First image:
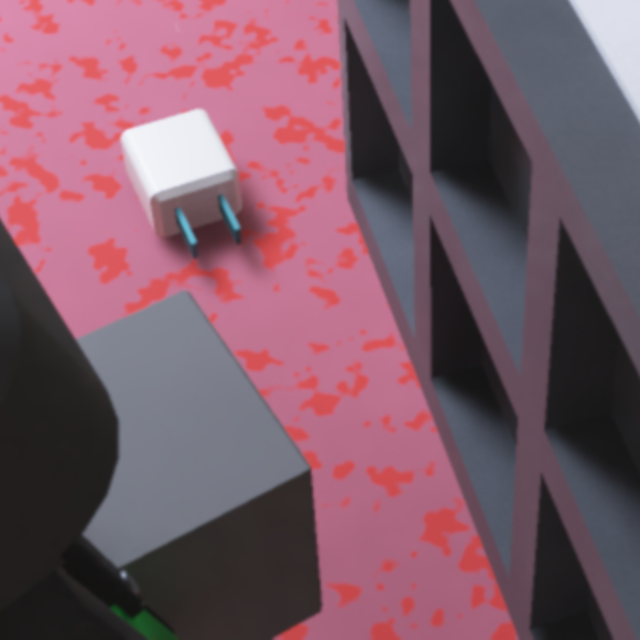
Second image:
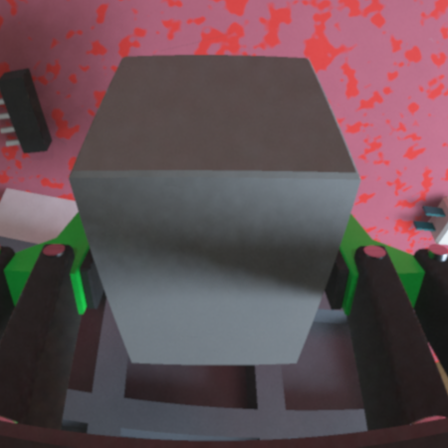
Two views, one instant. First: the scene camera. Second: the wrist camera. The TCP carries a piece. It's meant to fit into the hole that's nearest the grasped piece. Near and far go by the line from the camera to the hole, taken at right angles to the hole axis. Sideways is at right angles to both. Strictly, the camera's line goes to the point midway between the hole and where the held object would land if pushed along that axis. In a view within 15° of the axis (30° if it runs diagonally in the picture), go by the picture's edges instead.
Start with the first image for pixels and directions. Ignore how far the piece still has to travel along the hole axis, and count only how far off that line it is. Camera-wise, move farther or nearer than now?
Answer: Farther

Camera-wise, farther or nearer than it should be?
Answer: Nearer

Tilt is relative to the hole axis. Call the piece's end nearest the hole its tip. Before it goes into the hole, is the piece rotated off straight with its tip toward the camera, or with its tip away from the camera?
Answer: It's rotated with its tip away from the camera.

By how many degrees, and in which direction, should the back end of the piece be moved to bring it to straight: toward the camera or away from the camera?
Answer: 9°, away from the camera

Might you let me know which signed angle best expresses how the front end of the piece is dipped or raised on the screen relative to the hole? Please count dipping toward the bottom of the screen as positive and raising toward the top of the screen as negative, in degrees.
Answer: -12°

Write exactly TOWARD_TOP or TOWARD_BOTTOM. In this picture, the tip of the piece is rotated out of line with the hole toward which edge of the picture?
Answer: TOWARD_TOP
